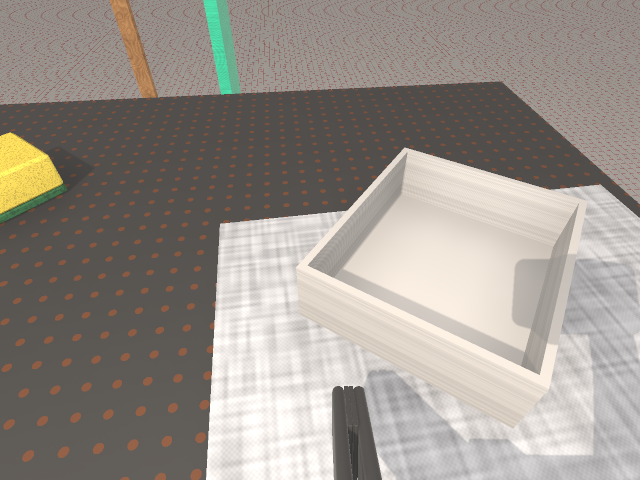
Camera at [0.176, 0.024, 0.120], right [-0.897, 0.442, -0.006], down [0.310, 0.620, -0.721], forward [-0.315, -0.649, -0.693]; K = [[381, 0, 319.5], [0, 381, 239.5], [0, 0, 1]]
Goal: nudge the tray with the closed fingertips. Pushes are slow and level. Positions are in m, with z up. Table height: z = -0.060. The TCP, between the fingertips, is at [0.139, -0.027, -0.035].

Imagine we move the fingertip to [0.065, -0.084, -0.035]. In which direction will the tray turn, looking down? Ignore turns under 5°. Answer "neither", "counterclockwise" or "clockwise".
clockwise

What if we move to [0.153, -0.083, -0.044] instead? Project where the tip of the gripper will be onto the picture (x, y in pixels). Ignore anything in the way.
[268, 330]

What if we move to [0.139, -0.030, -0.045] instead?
[343, 414]

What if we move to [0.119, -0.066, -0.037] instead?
[343, 321]
